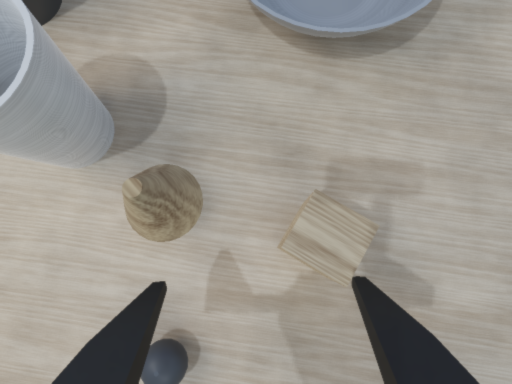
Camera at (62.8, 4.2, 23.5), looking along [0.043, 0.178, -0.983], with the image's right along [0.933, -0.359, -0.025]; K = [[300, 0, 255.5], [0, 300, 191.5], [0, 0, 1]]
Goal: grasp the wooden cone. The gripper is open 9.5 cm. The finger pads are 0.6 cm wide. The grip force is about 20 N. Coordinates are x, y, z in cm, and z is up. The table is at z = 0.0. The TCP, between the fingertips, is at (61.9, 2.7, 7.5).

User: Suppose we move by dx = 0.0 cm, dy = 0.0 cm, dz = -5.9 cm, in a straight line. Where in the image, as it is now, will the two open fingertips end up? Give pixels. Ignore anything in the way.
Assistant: (192, 274) and (327, 271)

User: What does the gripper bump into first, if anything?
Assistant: The block

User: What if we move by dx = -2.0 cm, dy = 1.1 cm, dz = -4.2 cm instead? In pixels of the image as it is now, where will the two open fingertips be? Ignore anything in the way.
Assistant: (153, 271) and (297, 267)

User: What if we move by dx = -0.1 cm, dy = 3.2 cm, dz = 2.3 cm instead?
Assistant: (126, 223) and (334, 217)

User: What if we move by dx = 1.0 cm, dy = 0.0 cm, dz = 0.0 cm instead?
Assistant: (185, 277) and (370, 272)
